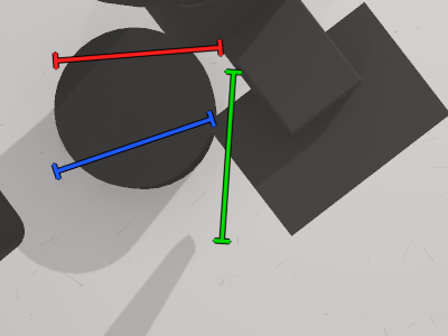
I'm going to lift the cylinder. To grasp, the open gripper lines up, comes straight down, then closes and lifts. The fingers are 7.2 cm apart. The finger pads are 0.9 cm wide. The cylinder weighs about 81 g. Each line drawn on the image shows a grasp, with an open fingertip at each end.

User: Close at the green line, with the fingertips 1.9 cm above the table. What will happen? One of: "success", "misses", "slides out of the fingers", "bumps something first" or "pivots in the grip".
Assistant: misses
